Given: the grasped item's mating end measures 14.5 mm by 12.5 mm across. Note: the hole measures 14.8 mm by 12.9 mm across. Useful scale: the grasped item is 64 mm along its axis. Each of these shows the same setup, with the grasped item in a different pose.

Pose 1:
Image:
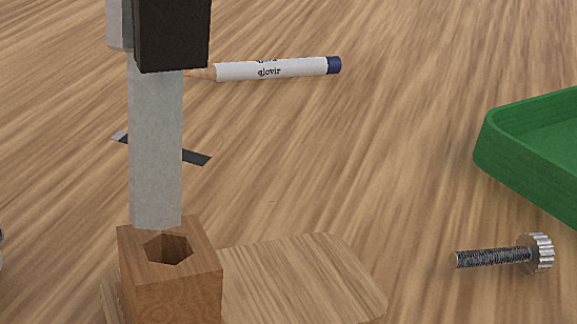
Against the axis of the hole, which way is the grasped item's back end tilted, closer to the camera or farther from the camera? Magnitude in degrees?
Farther, 20.5°
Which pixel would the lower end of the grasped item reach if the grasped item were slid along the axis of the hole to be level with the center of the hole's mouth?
(156, 246)
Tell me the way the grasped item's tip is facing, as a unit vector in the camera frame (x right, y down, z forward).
[-0.05, 0.94, 0.33]
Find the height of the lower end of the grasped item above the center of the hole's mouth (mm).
8.4 mm

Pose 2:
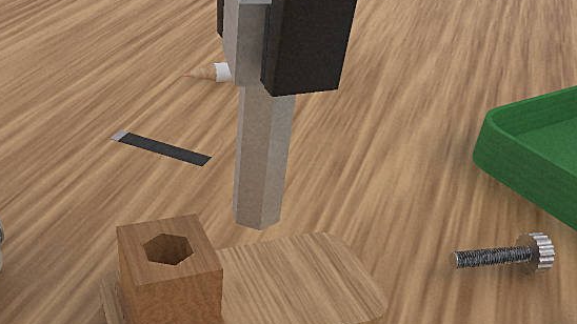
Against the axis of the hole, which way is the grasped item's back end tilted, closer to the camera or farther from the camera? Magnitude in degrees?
Closer, 1.3°
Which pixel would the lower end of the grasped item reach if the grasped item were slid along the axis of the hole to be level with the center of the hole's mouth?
(254, 231)
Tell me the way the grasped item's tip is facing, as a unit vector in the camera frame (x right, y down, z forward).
[-0.06, 0.75, 0.66]
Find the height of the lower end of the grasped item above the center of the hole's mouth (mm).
6.3 mm

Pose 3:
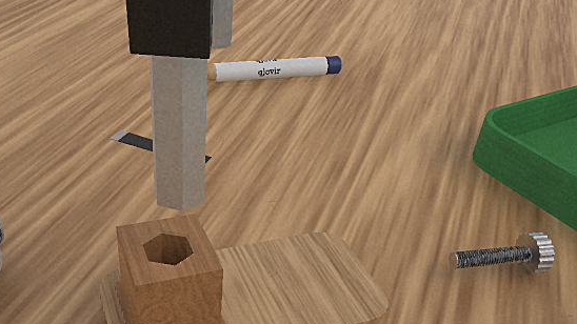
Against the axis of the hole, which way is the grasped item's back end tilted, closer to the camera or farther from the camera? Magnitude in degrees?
0.0°
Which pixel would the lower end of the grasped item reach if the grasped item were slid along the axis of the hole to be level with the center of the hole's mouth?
(179, 238)
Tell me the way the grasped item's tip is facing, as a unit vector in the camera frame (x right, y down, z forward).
[-0.06, 0.77, 0.64]
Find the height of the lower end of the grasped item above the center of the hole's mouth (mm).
14.9 mm

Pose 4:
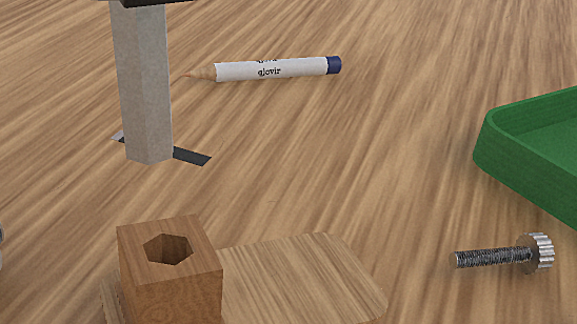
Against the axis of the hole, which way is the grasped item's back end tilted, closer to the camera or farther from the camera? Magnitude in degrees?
Closer, 1.4°
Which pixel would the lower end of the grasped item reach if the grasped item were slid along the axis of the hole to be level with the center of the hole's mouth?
(152, 213)
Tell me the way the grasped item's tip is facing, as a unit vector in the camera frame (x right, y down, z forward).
[-0.03, 0.75, 0.66]
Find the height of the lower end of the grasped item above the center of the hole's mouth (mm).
21.4 mm

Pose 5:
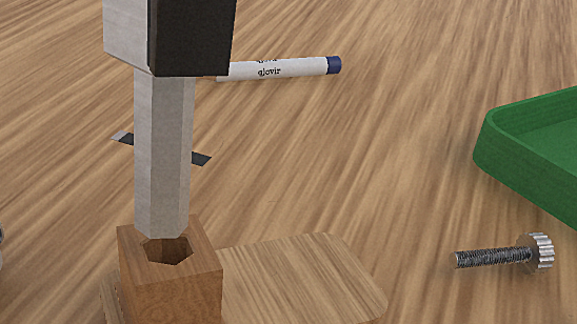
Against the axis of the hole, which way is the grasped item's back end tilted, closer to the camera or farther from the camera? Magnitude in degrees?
Farther, 7.3°
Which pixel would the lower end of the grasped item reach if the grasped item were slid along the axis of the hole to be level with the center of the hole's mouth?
(162, 250)
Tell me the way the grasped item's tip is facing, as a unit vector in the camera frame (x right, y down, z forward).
[-0.09, 0.84, 0.53]
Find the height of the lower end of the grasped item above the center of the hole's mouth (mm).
8.5 mm

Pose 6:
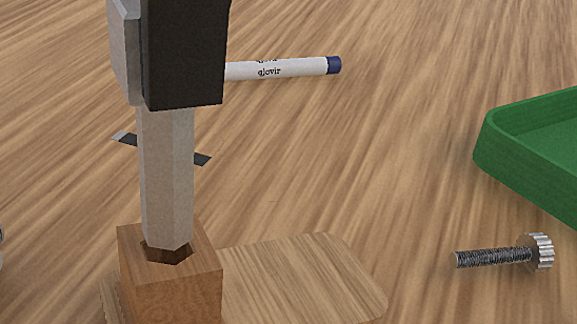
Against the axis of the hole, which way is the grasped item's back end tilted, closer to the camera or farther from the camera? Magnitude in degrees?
0.0°
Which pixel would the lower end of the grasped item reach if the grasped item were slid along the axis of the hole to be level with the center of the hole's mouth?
(167, 247)
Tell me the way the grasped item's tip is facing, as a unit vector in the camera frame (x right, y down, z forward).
[-0.06, 0.77, 0.64]
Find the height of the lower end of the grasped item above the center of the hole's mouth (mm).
4.5 mm

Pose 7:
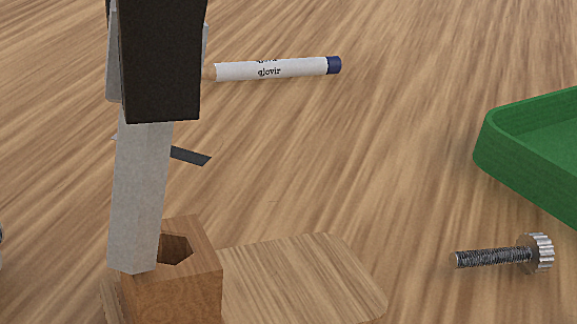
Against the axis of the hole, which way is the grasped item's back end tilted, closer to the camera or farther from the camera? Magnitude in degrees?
Farther, 12.7°
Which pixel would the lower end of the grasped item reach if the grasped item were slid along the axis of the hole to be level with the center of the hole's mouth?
(131, 266)
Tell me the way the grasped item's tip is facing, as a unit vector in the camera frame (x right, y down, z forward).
[-0.17, 0.89, 0.43]
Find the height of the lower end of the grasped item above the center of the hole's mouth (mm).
1.9 mm
